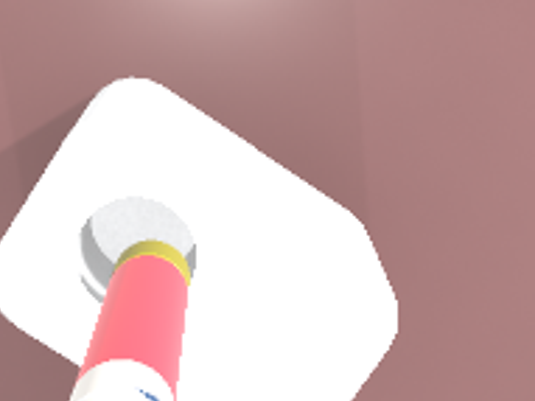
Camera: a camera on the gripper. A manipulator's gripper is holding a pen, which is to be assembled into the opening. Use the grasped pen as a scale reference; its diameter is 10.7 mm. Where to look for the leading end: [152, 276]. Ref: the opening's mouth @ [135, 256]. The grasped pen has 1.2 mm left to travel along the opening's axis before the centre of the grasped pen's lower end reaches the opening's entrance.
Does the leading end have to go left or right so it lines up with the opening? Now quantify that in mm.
2 mm left
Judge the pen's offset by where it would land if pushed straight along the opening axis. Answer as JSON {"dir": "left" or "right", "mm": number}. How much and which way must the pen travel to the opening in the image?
{"dir": "left", "mm": 2}
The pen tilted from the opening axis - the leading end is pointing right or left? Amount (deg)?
0°
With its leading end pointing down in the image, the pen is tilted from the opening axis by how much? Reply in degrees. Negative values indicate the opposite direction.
0
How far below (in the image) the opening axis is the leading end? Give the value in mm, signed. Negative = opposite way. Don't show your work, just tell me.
3
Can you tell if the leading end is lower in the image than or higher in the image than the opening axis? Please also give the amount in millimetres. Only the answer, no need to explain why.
3 mm lower
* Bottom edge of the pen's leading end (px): [152, 306]
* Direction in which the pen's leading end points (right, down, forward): [0.01, -0.30, 0.95]
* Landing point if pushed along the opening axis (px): [152, 274]
